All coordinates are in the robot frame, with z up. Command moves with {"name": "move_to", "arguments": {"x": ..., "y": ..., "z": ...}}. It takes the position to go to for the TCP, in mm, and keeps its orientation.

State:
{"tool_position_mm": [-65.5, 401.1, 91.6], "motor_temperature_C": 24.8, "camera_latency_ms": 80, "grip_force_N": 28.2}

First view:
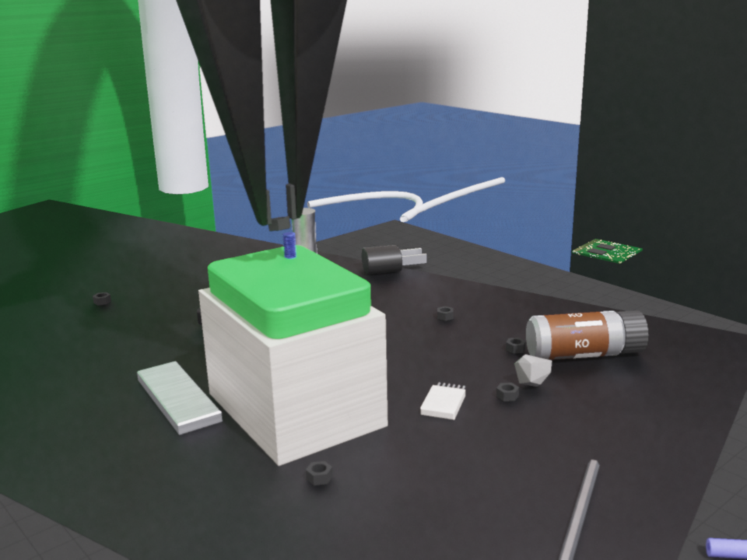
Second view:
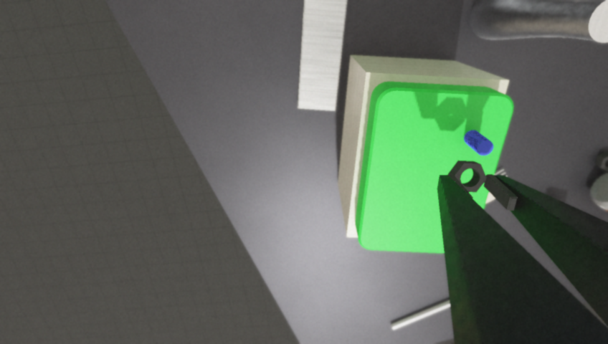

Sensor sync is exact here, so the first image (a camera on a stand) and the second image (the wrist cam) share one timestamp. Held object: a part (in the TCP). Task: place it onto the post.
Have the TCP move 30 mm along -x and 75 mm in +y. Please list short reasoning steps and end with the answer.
Now at [-65.5, 401.1, 91.6]
Move by [-30.0, 75.0, 0.0]
x: -65.5 - 30.0 = -95.5
y: 401.1 + 75.0 = 476.1
z: 91.6 + 0.0 = 91.6
So: {"name": "move_to", "arguments": {"x": -95.5, "y": 476.1, "z": 91.6}}
